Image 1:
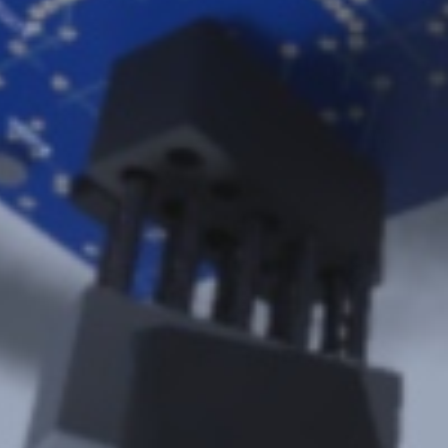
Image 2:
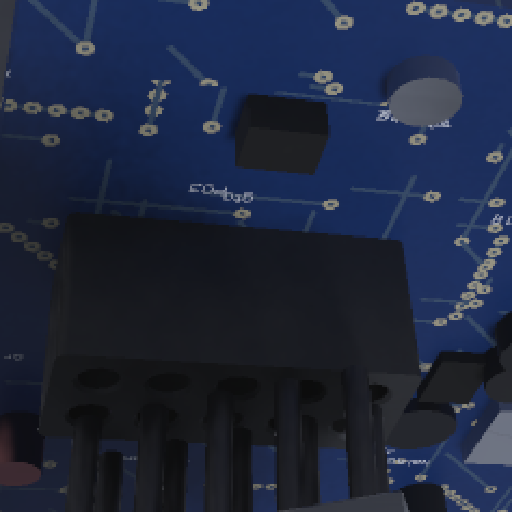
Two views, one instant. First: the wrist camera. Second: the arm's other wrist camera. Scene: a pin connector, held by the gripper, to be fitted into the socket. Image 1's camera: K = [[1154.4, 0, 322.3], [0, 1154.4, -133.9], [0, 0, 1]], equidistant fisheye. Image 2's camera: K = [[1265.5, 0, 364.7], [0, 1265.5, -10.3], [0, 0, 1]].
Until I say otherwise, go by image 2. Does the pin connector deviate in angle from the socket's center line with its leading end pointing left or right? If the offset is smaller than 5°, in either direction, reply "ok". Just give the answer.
ok
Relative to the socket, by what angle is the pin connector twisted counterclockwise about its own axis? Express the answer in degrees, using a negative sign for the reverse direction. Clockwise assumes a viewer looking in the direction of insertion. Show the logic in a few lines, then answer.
Across its leading end, its midline runs from (88, 442) to (374, 389)
Matched to the socket, that would run from (80, 402) to (371, 429)
So it's rolled about 28° counterclockwise
=> 28
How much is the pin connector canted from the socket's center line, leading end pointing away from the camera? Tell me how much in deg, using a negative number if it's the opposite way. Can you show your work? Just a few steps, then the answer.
If it were straight, the pin connector would be seen about 62° from end-on
It's seen about 58° from end-on
Its tail end leans 62 - 58 = 4° toward the camera, so its leading end points away from the camera
=> 4
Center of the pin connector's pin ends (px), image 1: (243, 235)
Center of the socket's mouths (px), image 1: (239, 231)
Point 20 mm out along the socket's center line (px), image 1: (212, 443)
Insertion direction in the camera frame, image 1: [0.06, -0.61, 0.79]
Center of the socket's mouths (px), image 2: (230, 406)
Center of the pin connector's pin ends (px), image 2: (230, 416)
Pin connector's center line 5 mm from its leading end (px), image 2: (229, 478)
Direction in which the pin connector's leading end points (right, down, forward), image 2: [-0.07, -0.63, 0.77]
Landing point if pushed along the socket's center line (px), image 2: (230, 409)
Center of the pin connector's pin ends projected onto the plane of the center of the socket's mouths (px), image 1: (243, 229)
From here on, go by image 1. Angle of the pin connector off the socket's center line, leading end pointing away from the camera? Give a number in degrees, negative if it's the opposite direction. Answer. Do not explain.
-5
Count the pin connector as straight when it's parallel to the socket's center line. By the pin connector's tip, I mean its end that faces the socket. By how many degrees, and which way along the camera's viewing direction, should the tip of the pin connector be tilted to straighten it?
5° away from the camera
